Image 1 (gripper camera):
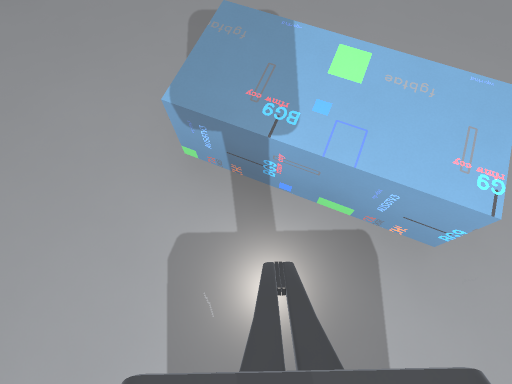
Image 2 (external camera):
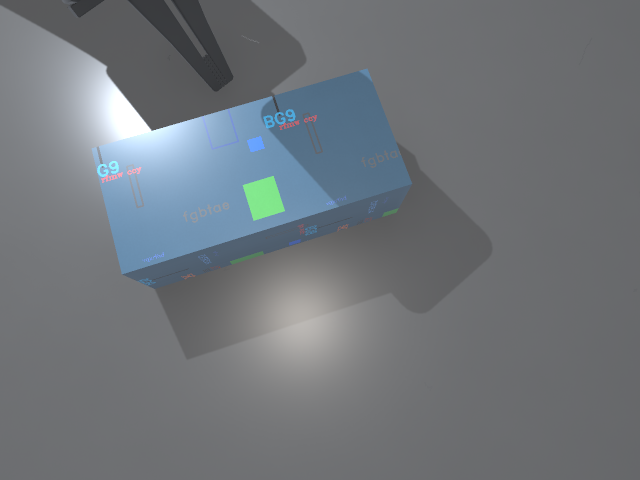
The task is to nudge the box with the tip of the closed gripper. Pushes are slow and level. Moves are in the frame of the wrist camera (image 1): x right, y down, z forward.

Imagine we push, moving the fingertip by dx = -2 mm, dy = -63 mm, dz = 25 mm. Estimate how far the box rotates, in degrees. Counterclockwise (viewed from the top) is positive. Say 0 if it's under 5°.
-20

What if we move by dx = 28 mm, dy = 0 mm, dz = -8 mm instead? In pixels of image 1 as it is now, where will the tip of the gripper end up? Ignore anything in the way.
(342, 268)
